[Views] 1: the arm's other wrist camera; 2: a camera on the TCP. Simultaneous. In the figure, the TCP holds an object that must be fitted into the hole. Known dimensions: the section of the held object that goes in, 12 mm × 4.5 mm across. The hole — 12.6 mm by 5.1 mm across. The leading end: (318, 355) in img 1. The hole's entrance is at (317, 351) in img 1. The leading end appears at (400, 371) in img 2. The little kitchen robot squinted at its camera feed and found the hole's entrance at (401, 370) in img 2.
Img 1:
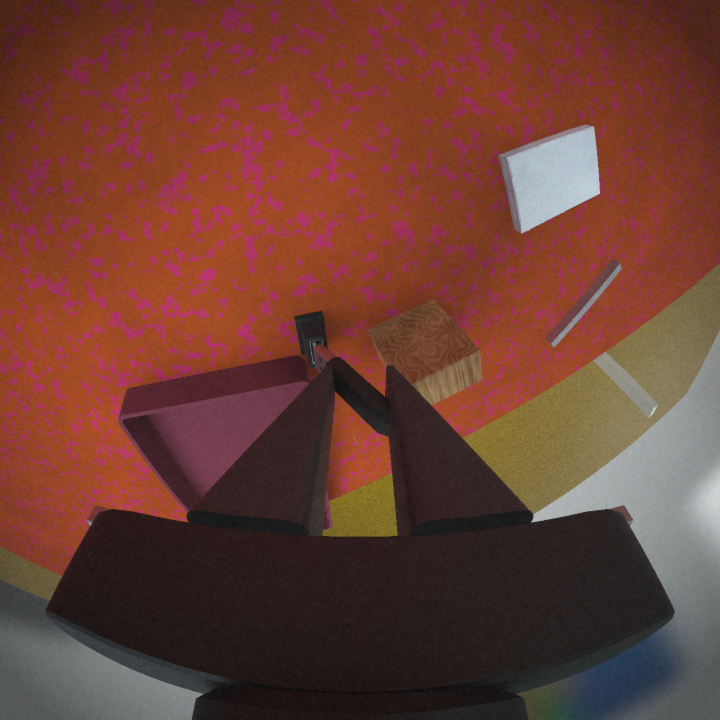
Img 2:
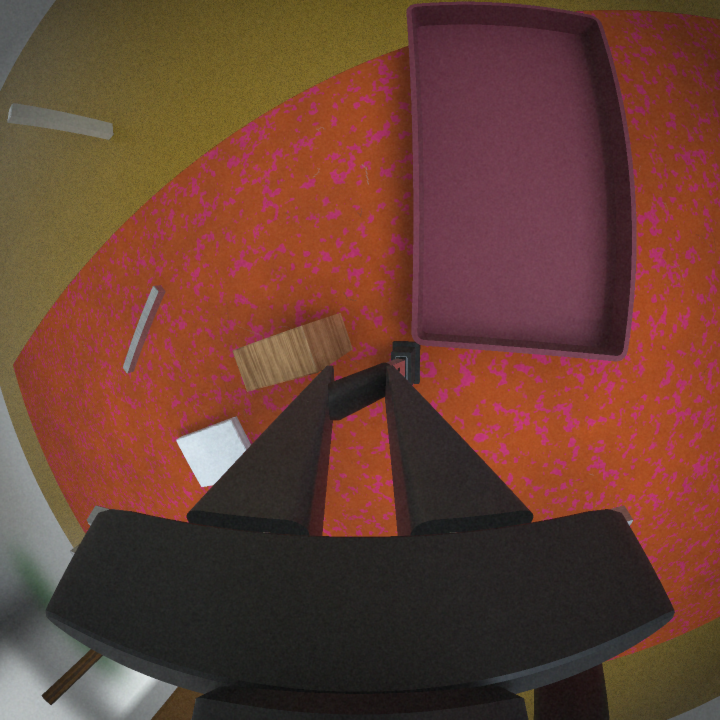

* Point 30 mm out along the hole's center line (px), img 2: (386, 391)
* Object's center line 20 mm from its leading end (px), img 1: (344, 380)
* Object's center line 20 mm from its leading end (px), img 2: (375, 383)
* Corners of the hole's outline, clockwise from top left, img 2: (395, 356), (406, 357), (406, 383), (395, 383)
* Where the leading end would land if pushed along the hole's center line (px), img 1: (317, 352)

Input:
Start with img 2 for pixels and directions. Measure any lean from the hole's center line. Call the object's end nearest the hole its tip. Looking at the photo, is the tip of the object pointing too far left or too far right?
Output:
It's pointing too far right.

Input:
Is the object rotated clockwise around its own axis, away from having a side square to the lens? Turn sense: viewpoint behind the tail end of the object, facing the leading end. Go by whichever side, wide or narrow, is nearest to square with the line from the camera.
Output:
Yes

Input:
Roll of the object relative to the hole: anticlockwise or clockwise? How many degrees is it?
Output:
2° clockwise
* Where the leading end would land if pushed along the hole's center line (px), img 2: (401, 370)
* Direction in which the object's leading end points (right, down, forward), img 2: [0.60, -0.20, 0.77]
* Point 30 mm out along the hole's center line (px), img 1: (333, 399)
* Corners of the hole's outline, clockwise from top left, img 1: (310, 341), (321, 339), (324, 361), (313, 363)

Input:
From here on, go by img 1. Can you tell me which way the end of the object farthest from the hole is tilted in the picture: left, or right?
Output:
Right

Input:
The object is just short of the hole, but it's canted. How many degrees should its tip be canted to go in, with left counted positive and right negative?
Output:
-20°
